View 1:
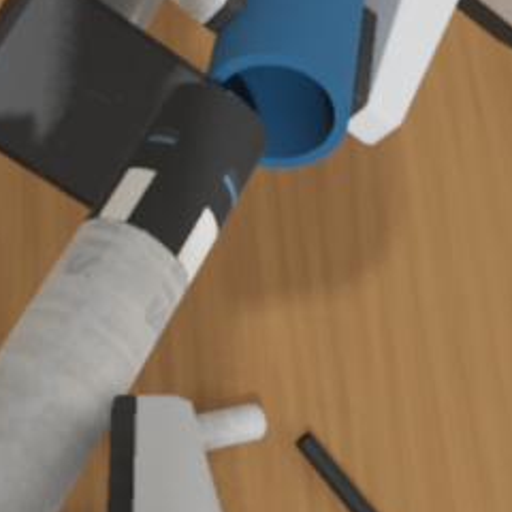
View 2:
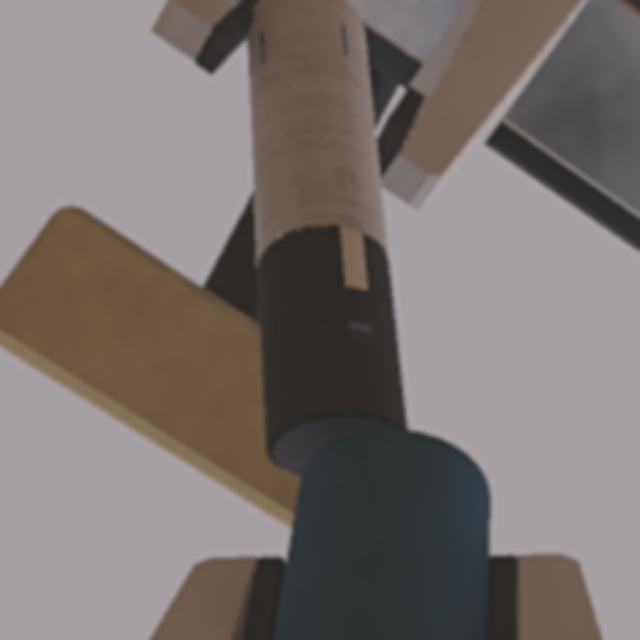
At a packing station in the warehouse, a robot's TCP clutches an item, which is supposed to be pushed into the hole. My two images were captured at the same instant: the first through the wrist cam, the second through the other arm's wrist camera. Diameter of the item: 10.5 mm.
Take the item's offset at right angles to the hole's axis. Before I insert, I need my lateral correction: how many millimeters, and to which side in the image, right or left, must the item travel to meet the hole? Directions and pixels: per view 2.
4.5 mm, right

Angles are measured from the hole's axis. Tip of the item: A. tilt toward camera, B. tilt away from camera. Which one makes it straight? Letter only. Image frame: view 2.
A

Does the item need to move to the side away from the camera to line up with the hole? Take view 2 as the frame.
Yes

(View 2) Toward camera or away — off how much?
2.1 mm toward the camera.

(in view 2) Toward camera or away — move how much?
2.1 mm away from the camera.

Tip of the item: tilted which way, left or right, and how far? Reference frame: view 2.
10° to the right
